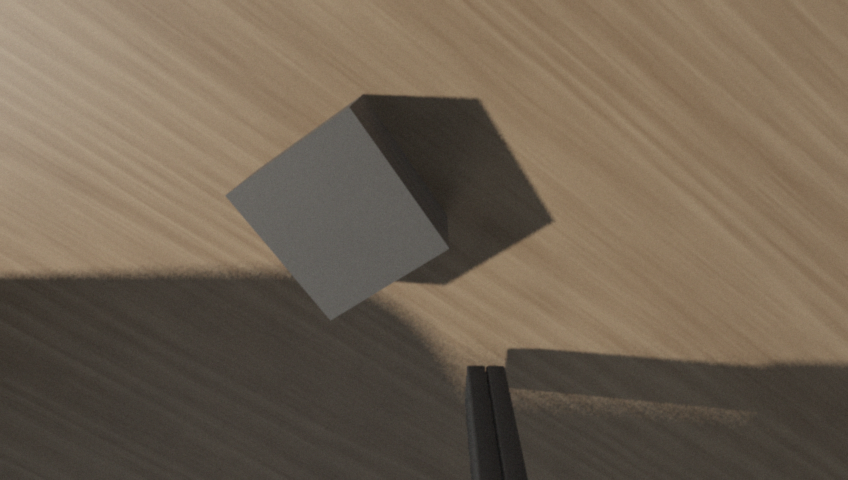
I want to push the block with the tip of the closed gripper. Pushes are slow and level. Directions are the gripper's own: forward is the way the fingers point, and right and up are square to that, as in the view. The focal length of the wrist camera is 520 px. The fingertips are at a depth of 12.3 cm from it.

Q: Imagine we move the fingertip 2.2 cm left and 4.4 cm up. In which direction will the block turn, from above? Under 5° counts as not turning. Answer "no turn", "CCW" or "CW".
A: CCW

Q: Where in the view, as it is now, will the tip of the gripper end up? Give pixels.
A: [389, 205]

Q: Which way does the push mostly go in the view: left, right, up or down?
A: up
